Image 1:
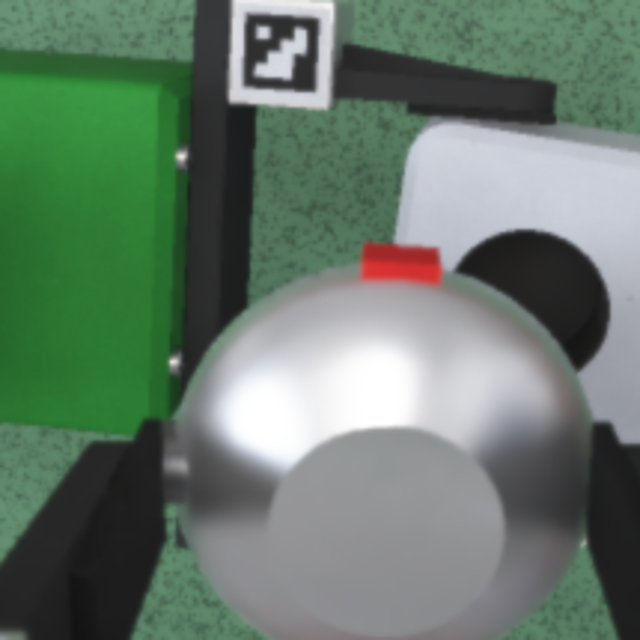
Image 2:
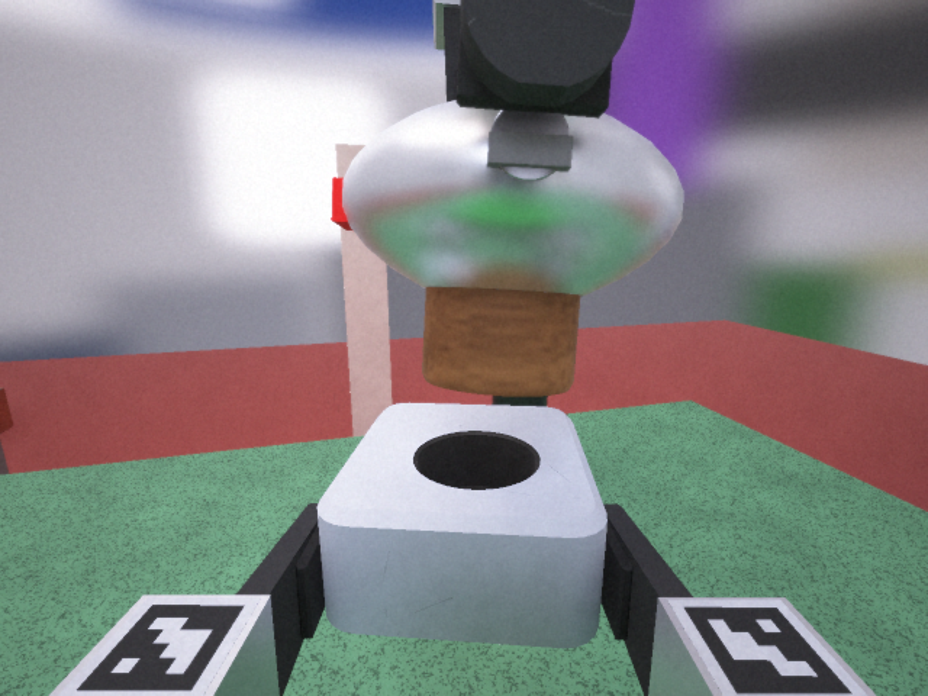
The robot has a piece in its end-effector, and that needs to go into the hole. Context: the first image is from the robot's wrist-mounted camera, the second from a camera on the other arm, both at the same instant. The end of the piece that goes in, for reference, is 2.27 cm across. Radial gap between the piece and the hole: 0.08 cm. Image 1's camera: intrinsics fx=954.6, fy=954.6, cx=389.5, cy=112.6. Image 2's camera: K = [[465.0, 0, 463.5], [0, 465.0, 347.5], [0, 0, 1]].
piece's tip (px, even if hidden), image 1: (384, 364)
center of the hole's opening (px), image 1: (526, 309)
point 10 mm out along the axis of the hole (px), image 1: (527, 332)
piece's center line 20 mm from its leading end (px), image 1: (385, 442)
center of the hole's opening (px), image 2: (476, 456)
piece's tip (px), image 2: (496, 382)
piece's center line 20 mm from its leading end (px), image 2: (504, 247)
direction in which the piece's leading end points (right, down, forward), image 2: [-0.06, 0.99, 0.09]
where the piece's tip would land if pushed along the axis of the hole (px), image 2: (494, 511)
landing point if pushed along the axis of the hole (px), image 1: (402, 311)
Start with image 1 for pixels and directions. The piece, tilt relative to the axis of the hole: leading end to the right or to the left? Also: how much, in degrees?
8° left
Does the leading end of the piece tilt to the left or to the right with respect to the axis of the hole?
left
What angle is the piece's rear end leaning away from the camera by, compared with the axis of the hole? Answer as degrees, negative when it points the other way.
3
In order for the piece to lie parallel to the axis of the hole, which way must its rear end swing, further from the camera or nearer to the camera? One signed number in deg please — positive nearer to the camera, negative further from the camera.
3
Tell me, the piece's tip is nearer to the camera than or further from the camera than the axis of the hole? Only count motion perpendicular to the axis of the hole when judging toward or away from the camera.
further
